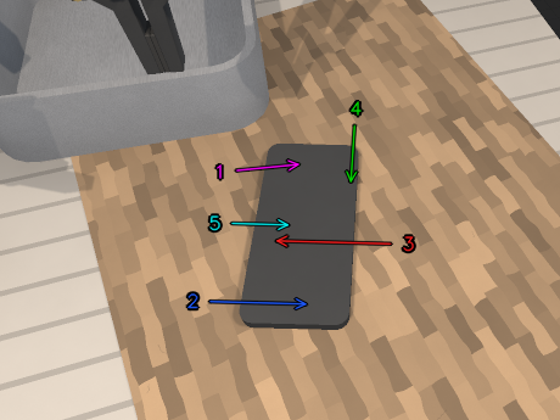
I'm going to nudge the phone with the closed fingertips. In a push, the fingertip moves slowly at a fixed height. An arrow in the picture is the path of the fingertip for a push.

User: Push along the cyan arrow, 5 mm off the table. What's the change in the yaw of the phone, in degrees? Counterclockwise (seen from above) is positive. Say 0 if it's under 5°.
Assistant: 0
